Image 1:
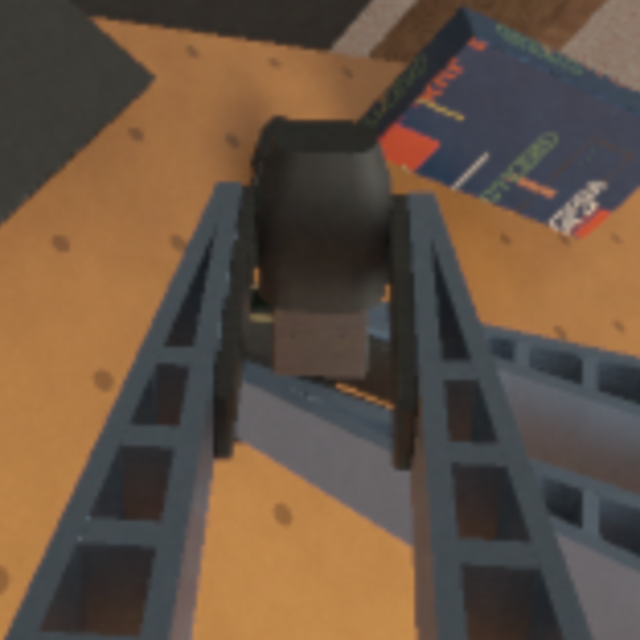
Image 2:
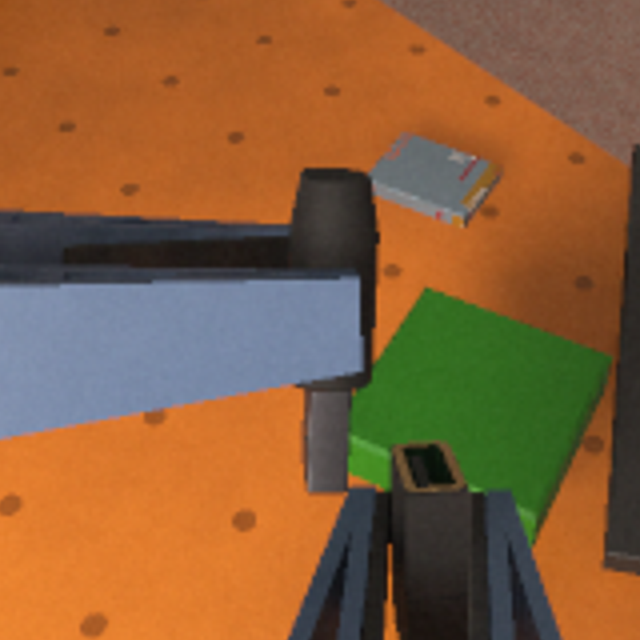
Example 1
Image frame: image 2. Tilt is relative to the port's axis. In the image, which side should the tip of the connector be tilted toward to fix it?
Right
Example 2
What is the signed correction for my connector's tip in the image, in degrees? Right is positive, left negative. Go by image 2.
4°
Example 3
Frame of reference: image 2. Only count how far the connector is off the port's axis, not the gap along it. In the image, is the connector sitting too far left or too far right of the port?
Left
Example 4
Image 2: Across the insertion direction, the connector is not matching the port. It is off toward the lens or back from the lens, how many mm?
Toward the lens, 6.2 mm.
